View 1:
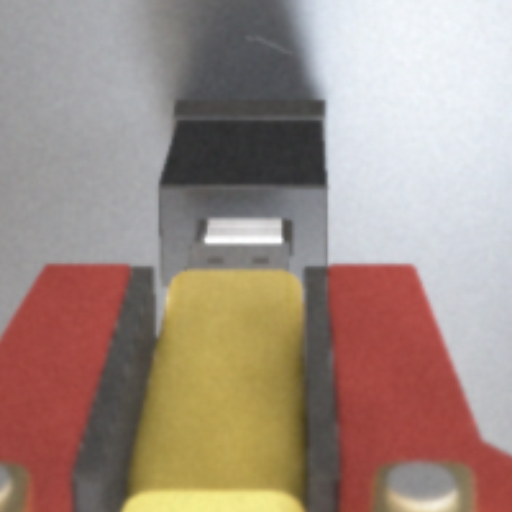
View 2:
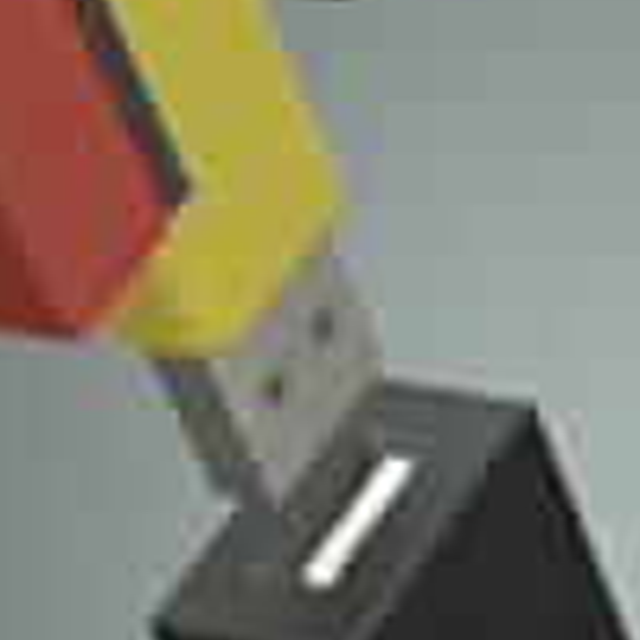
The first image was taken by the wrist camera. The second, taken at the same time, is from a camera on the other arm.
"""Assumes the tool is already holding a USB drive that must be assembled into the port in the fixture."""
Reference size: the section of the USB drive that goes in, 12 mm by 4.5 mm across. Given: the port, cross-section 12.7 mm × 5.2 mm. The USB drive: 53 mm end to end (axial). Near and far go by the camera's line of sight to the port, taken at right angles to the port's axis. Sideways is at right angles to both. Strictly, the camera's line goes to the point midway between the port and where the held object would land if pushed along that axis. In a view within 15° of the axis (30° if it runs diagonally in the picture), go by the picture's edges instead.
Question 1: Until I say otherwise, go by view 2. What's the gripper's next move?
It's lined up and straight, so guide it straight in.
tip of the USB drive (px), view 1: (240, 258)
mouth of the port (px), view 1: (243, 238)
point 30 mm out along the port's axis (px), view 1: (232, 354)
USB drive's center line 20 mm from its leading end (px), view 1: (232, 336)
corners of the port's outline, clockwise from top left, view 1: (193, 219), (293, 219), (293, 257), (193, 257)
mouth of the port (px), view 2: (340, 507)
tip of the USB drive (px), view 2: (301, 429)
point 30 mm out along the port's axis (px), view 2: (150, 90)
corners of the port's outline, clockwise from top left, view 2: (359, 425), (433, 437), (320, 592), (245, 578)
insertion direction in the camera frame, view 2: [0.24, 0.66, 0.71]
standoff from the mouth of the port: 6.2 mm
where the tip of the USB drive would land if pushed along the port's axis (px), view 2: (337, 509)
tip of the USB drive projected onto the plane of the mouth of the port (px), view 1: (242, 238)
